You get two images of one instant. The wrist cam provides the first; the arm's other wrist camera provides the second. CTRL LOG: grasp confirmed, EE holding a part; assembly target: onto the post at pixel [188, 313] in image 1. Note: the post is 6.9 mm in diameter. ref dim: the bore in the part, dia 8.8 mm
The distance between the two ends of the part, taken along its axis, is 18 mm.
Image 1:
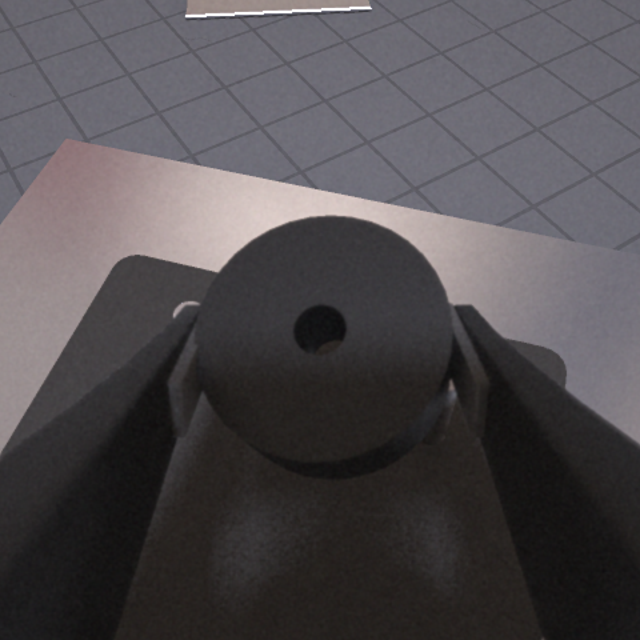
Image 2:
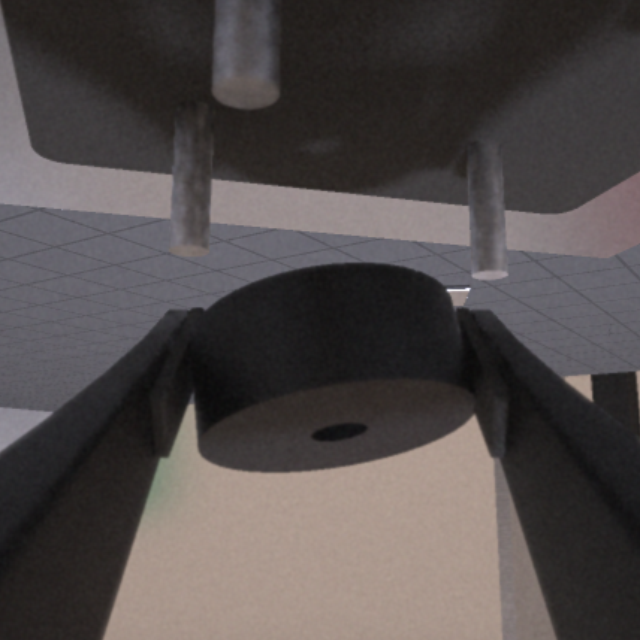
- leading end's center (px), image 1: (335, 362)
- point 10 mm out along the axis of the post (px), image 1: (181, 286)
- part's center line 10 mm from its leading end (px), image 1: (327, 345)
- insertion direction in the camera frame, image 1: [0.00, 0.59, 0.81]
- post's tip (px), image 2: (490, 275)
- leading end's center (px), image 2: (322, 328)
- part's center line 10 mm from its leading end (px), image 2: (331, 385)
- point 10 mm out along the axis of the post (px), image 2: (492, 325)
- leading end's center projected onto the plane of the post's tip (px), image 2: (322, 240)
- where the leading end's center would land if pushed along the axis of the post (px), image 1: (334, 400)

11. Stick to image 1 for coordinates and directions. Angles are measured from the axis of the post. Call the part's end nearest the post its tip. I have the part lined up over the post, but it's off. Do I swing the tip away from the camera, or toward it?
Toward the camera.

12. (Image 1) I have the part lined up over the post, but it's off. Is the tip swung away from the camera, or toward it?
Away from the camera.

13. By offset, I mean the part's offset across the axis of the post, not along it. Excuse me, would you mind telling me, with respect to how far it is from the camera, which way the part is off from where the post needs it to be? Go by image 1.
Too near the camera

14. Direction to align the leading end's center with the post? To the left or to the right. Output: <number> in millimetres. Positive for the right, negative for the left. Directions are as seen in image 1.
-27.6

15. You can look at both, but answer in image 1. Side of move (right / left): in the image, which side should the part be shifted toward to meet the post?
Left

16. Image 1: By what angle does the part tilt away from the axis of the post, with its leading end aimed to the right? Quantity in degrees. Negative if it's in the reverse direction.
+11.1
